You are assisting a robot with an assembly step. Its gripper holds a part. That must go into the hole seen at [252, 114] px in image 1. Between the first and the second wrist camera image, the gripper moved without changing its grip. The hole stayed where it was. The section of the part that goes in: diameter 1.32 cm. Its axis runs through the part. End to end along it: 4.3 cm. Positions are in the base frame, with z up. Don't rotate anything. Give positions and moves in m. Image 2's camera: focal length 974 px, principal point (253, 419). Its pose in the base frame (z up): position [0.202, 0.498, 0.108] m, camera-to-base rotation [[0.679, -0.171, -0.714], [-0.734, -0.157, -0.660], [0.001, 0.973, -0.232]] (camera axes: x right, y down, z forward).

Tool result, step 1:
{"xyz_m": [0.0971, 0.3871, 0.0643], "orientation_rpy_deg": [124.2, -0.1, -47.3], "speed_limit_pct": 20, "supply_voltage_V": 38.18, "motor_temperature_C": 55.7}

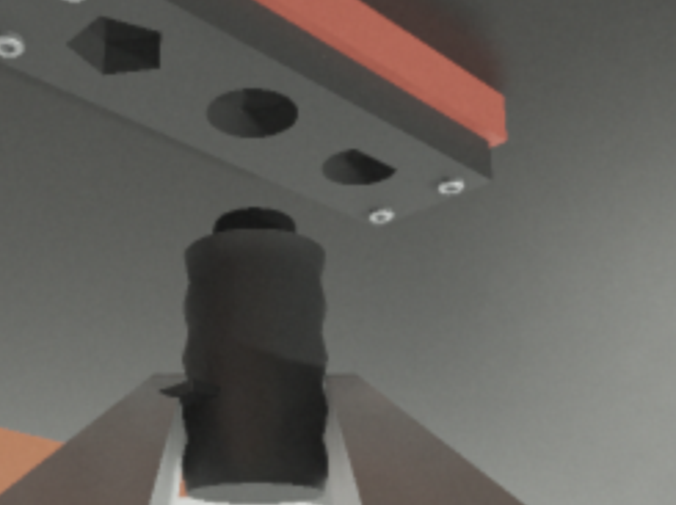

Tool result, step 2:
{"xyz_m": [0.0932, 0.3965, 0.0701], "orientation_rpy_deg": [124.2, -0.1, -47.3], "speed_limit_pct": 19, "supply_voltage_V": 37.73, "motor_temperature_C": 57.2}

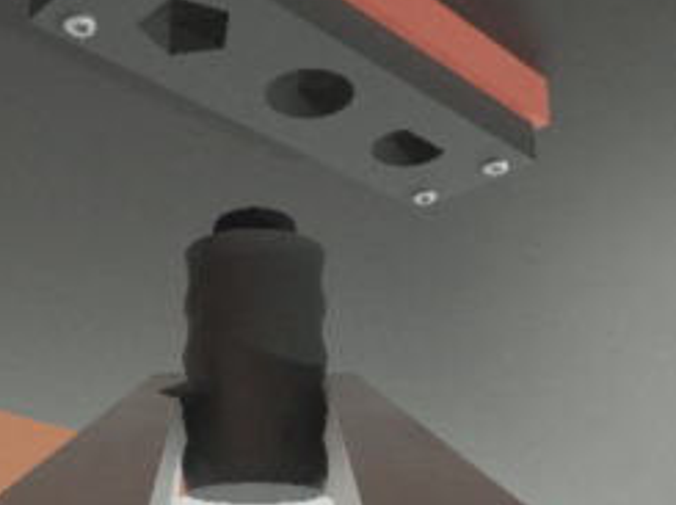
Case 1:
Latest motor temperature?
57.2 C
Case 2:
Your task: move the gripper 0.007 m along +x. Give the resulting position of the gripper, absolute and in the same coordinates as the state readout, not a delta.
[0.1002, 0.3965, 0.0701]
